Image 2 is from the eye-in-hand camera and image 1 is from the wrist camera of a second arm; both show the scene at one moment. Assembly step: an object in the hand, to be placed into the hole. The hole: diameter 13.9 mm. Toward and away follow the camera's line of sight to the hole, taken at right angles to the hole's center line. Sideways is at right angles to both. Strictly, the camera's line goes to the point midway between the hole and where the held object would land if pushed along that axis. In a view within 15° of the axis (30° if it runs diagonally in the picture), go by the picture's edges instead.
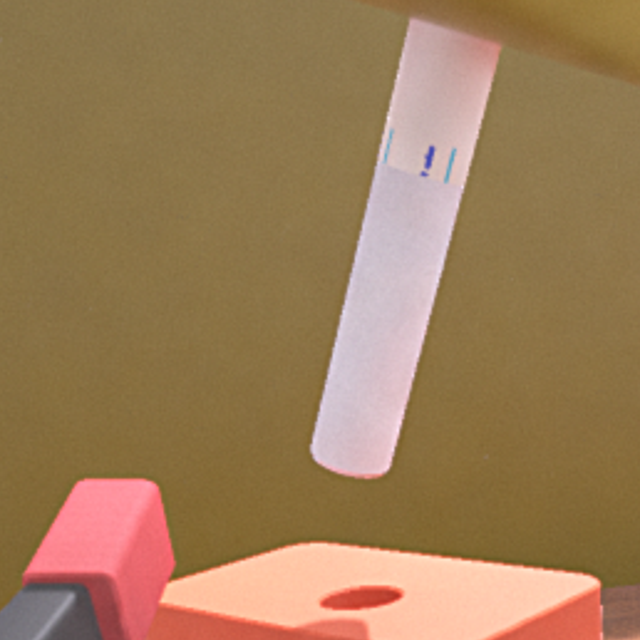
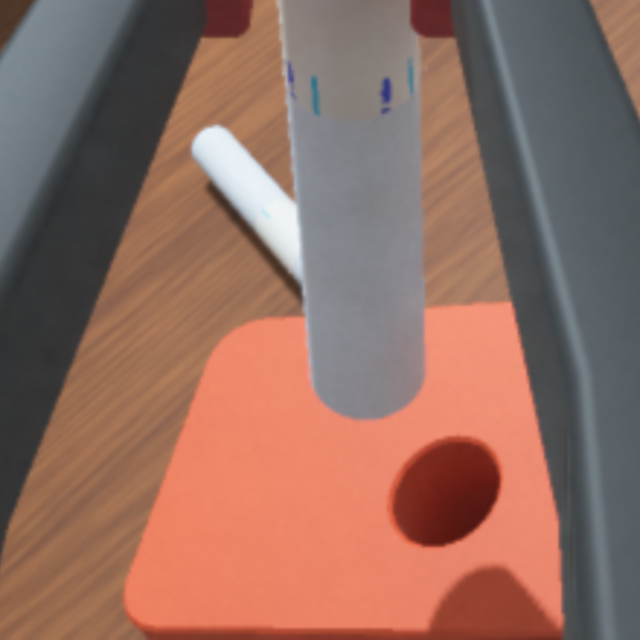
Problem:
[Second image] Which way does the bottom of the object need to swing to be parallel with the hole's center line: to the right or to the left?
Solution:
Right

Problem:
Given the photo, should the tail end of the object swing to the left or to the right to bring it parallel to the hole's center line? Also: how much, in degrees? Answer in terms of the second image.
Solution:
18.8° left

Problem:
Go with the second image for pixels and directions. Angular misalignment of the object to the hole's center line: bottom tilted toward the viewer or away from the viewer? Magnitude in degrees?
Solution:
11.5° away

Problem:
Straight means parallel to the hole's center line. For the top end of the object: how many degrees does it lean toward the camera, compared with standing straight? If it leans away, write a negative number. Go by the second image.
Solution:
+11.5°

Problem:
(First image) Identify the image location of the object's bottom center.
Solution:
(349, 463)

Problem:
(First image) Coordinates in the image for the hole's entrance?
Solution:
(360, 597)

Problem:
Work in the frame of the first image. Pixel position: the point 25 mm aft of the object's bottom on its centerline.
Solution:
(385, 314)

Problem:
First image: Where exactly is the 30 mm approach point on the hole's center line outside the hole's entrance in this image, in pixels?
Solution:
(343, 418)

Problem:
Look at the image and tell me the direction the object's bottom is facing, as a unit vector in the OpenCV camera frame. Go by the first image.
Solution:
[-0.28, 0.88, 0.37]

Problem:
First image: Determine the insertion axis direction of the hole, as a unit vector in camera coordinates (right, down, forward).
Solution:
[0.07, 0.97, 0.24]

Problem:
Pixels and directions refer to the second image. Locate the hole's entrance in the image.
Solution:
(444, 490)

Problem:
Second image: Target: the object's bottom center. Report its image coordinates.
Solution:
(368, 376)

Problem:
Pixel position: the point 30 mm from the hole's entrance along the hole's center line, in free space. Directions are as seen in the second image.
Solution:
(341, 340)

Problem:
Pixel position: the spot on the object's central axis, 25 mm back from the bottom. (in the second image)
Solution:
(360, 225)

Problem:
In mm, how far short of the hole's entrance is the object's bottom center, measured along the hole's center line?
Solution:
22.6 mm

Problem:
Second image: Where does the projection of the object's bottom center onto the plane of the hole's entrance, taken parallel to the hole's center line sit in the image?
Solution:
(444, 487)

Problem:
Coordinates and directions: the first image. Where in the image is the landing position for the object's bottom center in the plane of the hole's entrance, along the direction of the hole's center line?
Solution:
(362, 596)
